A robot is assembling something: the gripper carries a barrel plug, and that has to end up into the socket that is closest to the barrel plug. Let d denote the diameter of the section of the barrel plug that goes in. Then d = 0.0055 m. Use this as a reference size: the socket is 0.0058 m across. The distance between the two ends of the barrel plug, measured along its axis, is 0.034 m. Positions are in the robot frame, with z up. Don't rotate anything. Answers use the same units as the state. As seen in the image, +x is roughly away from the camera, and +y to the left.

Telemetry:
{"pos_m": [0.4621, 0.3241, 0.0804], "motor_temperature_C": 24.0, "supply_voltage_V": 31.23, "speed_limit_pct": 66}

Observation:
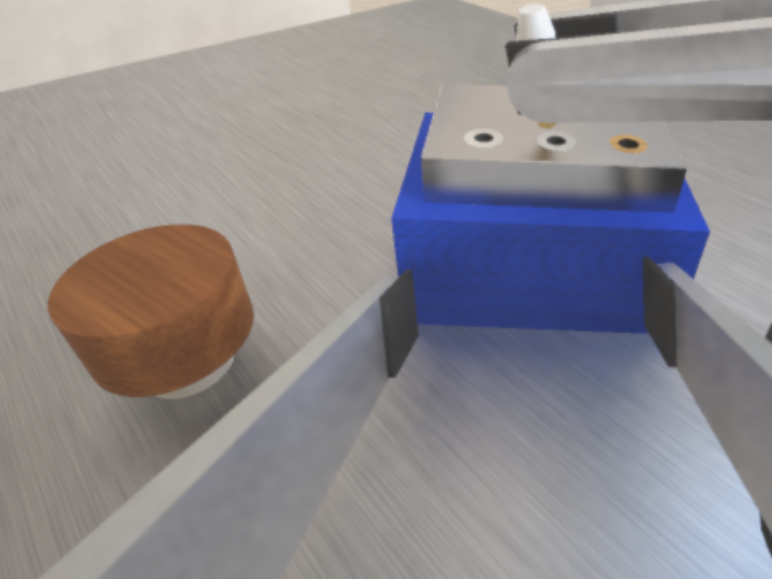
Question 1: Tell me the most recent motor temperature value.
24.0 C
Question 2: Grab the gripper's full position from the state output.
[0.4621, 0.3241, 0.0804]
